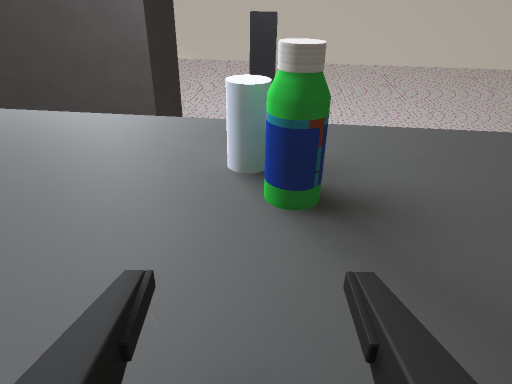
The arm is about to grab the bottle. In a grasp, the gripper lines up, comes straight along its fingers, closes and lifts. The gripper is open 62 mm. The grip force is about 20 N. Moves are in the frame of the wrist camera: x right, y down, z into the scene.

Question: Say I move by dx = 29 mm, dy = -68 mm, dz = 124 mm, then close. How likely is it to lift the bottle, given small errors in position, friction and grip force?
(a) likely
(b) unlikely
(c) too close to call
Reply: a
